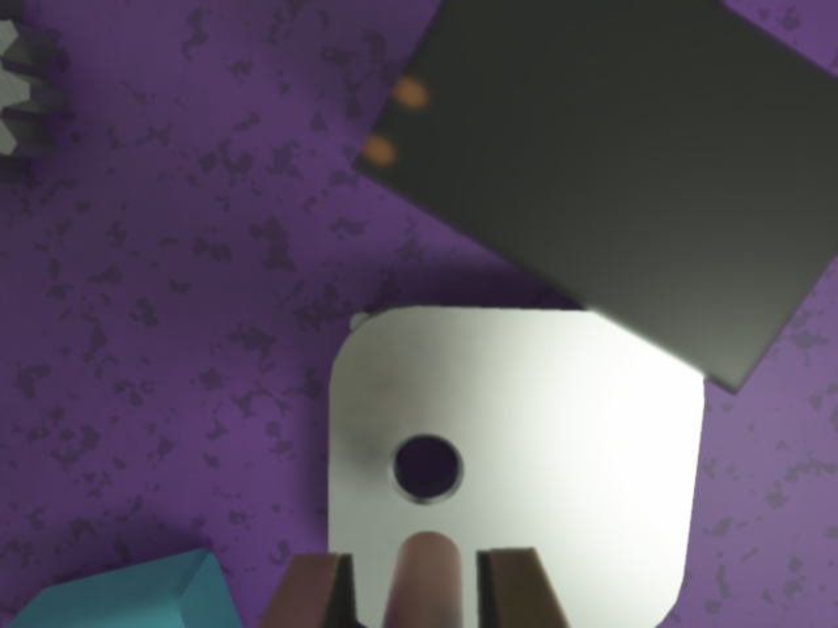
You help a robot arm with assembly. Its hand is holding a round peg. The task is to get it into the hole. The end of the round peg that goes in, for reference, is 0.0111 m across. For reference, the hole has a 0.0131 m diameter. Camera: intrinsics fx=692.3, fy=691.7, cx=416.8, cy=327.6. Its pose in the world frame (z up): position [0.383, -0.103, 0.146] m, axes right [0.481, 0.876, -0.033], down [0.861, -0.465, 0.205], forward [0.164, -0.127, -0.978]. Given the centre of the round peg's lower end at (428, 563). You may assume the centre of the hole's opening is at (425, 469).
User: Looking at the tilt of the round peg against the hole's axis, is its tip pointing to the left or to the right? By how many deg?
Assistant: right, 1°

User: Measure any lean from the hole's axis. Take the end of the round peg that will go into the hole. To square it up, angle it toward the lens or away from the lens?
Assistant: Toward the lens

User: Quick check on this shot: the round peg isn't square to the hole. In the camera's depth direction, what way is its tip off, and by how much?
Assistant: Away from the camera, 7°

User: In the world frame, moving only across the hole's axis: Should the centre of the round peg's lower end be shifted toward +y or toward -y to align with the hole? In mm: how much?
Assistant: +y, 2.4 mm
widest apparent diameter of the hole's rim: 67 px
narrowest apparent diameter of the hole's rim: 62 px
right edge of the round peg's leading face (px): (462, 565)

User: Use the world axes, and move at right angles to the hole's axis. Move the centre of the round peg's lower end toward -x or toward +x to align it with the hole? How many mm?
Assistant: -x, 6.3 mm

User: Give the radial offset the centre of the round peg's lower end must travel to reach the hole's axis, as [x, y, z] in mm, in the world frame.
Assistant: [-6.3, 2.4, 0.0]
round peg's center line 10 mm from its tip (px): (426, 591)
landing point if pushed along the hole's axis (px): (430, 501)

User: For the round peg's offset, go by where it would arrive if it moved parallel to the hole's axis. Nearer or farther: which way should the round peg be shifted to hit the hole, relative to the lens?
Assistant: Nearer

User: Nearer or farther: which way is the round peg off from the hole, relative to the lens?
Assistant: Farther

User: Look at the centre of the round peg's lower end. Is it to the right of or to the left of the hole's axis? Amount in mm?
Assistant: right, 1.2 mm

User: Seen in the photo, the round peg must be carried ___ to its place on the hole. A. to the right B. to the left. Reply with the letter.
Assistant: B
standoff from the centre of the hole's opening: 22.9 mm
